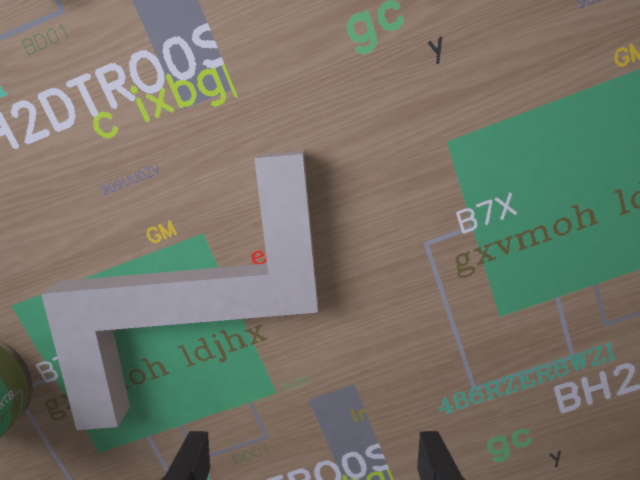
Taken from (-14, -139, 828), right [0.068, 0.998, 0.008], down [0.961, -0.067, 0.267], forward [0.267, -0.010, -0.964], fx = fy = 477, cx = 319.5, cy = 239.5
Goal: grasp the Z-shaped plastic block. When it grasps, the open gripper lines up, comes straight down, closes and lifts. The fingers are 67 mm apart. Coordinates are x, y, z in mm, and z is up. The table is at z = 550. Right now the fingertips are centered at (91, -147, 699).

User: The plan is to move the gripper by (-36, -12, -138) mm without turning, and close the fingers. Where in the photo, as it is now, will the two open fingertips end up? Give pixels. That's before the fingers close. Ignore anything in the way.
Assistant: (232, 233) and (347, 233)

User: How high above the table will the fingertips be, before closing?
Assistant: 11 mm

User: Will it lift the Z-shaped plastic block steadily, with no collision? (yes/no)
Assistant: yes
